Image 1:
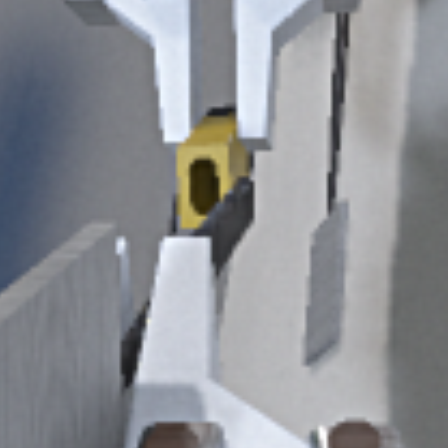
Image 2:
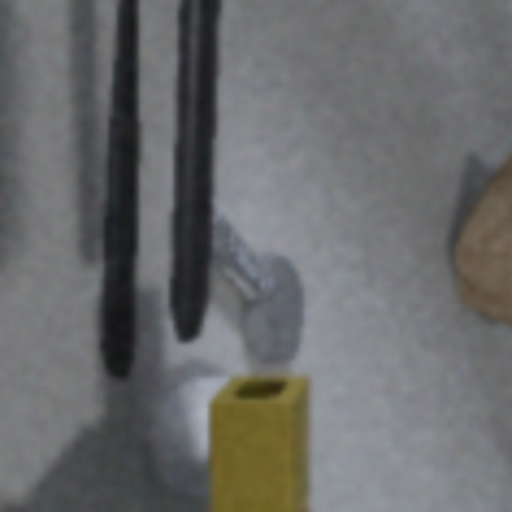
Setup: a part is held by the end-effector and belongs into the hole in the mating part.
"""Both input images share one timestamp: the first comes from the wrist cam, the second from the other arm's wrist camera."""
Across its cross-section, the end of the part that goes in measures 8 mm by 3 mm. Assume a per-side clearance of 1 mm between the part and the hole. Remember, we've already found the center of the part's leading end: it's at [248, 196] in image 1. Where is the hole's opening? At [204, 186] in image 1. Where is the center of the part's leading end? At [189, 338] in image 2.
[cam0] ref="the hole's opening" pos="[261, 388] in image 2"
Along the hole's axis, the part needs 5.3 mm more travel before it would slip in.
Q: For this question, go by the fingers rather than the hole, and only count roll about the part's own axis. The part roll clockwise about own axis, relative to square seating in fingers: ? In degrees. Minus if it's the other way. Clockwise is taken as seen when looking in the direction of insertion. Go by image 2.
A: 0
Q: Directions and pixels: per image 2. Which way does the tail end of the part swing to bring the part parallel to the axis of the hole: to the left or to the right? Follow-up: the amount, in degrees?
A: Left, 3°
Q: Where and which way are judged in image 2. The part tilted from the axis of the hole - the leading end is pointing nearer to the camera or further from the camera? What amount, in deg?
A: Further, 2°
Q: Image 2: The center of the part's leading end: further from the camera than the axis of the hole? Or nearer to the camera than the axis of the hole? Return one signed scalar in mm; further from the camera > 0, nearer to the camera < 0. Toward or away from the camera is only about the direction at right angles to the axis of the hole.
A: 2.6
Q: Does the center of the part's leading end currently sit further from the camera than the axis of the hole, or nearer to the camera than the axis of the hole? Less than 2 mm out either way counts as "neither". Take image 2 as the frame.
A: Further
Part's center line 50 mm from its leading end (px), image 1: [192, 273]
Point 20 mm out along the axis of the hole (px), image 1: [188, 212]
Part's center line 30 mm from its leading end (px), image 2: [198, 59]
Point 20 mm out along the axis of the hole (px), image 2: [258, 203]
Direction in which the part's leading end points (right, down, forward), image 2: [-0.06, 0.99, 0.11]
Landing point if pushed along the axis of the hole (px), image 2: [189, 386]
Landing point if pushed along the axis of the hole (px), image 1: [251, 189]
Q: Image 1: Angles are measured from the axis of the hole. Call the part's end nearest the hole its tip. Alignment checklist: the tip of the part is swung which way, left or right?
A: right
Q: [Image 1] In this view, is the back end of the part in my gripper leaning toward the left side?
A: Yes
